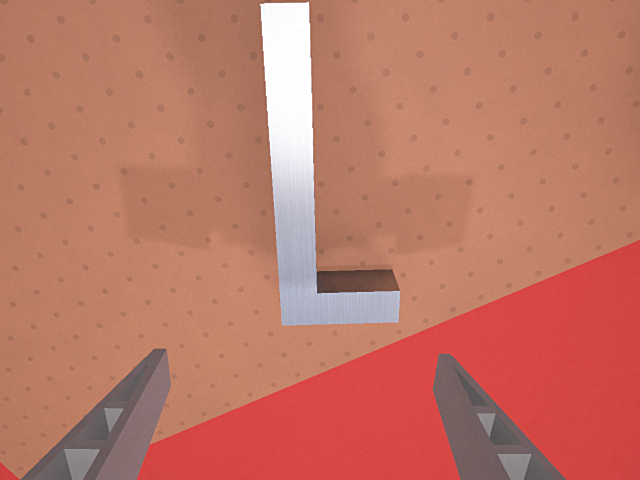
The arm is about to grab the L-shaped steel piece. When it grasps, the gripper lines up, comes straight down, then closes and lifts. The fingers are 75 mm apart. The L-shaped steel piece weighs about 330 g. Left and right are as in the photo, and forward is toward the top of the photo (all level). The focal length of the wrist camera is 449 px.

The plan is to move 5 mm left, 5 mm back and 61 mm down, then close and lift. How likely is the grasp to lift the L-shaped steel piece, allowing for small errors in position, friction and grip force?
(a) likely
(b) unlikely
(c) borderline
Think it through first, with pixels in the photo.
Open fingertips: (202, 278) and (385, 282)
Their height above the table: 12 mm
Way in: a finger hits the L-shaped steel piece at (394, 304).
Answer: b

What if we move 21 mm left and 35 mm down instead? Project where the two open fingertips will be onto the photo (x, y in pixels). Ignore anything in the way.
(137, 302) and (350, 307)

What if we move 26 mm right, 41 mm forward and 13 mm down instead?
(258, 213) and (531, 220)

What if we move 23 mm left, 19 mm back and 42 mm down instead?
(145, 334) and (342, 338)

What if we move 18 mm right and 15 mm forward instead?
(227, 321) and (506, 327)

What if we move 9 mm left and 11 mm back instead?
(141, 398) and (400, 402)

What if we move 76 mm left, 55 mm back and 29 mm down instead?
(9, 435) and (206, 437)
